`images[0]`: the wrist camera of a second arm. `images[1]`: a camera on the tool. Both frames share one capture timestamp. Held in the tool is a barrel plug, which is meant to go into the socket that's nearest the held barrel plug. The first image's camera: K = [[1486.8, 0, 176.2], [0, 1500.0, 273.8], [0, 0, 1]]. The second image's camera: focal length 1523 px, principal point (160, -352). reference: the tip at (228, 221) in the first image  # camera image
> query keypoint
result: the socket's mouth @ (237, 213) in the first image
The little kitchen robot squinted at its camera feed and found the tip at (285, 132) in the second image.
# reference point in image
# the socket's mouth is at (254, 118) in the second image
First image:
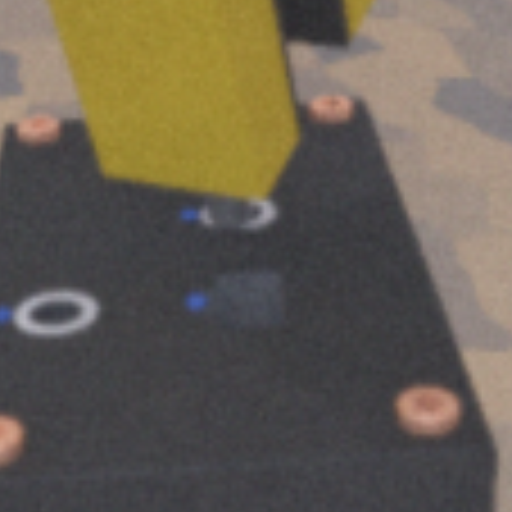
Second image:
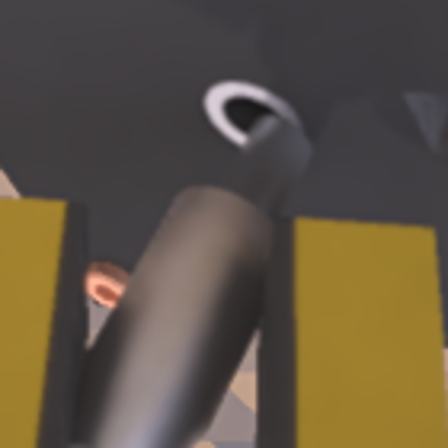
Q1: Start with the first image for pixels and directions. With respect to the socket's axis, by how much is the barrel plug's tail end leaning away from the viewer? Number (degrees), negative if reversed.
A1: 3
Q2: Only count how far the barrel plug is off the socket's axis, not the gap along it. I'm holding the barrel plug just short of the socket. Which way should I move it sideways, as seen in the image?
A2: Right.
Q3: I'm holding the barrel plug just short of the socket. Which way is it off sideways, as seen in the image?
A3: Left.
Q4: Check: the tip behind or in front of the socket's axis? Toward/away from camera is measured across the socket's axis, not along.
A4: in front
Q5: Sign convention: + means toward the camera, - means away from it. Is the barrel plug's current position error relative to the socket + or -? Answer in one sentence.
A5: The error is +.
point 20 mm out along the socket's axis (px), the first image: (229, 56)
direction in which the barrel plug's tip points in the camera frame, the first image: [-0.01, 0.91, 0.42]
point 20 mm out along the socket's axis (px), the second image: (165, 321)
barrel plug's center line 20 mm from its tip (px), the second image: (182, 325)
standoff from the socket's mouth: 0.3 mm
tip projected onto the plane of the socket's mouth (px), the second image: (287, 129)
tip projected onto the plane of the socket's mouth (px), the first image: (228, 223)
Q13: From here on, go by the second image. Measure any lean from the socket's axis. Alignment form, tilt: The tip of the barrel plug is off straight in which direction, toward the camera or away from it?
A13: The tip is off straight by 2° away from the camera.
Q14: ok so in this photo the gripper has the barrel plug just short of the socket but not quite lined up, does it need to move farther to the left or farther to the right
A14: farther to the left
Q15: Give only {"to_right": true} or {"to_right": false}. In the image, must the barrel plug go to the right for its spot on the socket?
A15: {"to_right": false}
